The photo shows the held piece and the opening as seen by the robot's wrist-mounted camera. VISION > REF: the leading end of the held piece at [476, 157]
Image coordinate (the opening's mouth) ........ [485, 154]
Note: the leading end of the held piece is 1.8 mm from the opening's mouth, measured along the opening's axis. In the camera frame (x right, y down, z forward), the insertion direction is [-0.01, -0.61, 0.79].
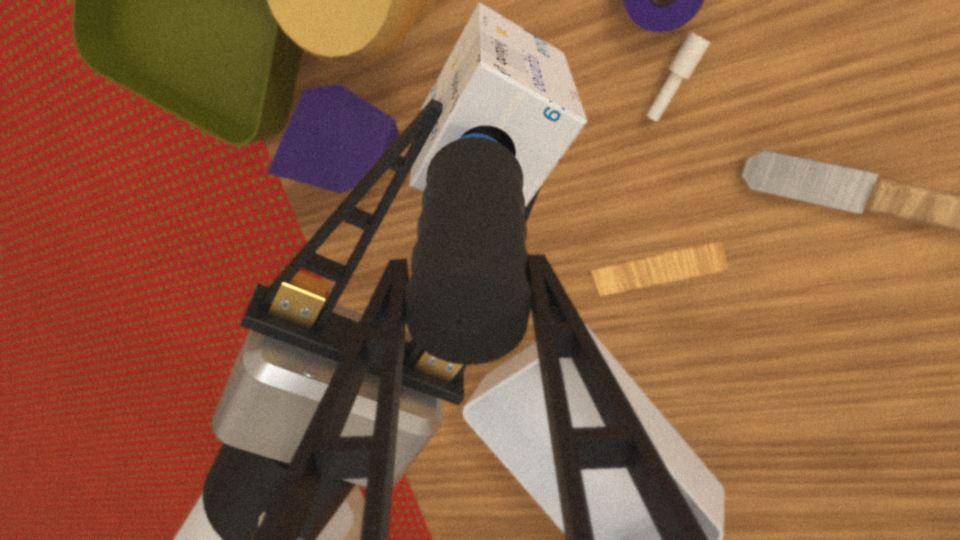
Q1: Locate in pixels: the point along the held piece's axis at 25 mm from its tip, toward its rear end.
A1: [473, 201]
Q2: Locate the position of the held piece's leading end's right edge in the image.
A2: [501, 157]
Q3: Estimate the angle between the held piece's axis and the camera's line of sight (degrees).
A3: 28
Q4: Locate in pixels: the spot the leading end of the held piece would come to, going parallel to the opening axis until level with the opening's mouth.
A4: [476, 154]
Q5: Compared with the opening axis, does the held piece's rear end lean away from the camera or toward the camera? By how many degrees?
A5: 0°
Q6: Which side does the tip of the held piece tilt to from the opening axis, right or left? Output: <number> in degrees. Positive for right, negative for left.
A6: +2
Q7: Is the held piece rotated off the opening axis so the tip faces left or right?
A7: Right
